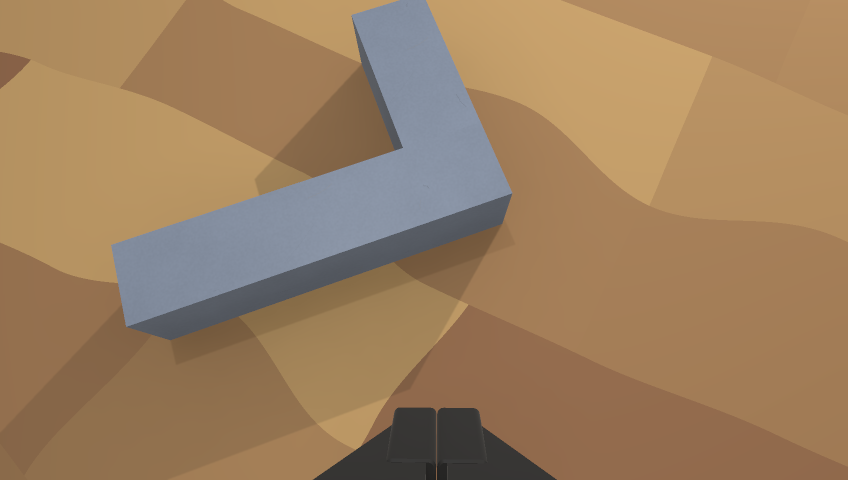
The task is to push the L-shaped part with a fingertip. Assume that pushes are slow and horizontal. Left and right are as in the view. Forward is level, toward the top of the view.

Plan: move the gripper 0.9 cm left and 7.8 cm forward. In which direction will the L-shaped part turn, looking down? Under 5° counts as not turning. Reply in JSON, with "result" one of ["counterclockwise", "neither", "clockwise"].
{"result": "counterclockwise"}

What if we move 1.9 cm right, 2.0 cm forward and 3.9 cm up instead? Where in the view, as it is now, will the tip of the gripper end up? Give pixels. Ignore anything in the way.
[531, 324]

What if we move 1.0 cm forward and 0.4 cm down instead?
[436, 390]
